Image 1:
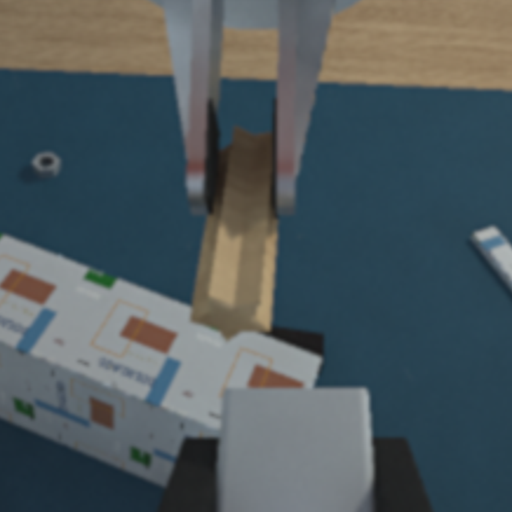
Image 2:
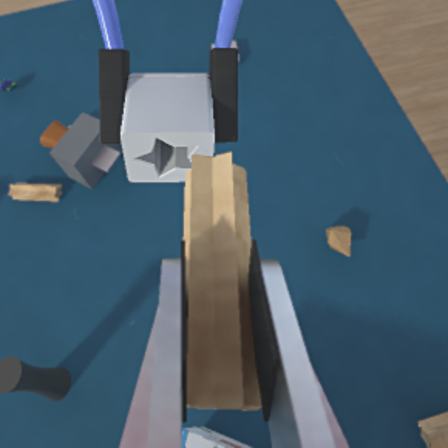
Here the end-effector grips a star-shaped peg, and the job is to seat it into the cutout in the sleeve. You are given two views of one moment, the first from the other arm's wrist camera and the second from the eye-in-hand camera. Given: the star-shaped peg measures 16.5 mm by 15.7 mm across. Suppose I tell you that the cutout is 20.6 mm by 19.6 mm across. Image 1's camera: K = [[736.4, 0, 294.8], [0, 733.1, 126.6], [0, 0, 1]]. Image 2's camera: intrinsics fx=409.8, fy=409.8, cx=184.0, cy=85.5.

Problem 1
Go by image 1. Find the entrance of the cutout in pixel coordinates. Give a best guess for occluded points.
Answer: [295, 414]
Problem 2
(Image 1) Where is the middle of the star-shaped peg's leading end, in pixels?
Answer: [230, 321]
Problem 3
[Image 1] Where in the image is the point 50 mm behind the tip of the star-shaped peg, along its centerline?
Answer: [251, 150]
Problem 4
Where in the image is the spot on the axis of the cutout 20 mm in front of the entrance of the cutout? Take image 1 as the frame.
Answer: [295, 324]
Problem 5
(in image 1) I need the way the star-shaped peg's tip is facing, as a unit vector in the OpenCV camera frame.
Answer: [-0.04, 0.66, -0.75]
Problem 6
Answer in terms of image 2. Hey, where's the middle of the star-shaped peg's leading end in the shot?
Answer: [214, 164]
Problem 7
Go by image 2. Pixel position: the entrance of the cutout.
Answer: [168, 159]
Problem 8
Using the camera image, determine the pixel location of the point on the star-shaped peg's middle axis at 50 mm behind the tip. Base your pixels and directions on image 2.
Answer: [218, 399]
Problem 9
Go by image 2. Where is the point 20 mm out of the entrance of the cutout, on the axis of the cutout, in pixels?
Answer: [167, 218]
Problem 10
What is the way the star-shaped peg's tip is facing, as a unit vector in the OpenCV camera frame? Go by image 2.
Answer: [0.03, -0.78, 0.63]
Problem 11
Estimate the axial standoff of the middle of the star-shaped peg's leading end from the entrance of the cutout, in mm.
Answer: 13 mm
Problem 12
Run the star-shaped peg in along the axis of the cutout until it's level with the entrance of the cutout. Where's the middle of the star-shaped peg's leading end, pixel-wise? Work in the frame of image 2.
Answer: [211, 127]
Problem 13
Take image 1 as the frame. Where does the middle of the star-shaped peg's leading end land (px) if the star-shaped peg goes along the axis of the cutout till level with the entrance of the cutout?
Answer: [226, 382]
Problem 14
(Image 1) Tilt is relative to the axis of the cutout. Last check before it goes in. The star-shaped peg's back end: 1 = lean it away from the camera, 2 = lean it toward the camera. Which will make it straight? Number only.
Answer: 2
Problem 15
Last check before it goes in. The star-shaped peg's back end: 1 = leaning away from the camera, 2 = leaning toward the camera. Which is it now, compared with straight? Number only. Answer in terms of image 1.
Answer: 1
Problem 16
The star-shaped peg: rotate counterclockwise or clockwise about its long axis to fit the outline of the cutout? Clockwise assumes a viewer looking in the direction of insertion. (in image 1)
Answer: Clockwise
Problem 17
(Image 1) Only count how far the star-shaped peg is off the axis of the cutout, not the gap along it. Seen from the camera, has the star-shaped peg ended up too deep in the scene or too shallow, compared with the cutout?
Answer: Too shallow
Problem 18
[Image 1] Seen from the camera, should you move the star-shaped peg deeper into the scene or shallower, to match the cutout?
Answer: Deeper
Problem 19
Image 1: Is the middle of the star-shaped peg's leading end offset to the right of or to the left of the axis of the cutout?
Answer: Left
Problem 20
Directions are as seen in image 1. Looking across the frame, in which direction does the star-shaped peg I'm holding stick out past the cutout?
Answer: To the left.
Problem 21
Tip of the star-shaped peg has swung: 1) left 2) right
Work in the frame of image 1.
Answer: 1
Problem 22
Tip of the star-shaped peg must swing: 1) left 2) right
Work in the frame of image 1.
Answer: 2
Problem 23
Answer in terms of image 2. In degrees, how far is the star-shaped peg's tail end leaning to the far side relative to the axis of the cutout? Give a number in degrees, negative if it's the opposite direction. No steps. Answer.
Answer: 6
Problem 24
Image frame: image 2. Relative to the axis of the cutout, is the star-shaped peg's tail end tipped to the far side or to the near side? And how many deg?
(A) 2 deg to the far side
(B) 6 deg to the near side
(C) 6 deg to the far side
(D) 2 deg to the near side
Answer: C
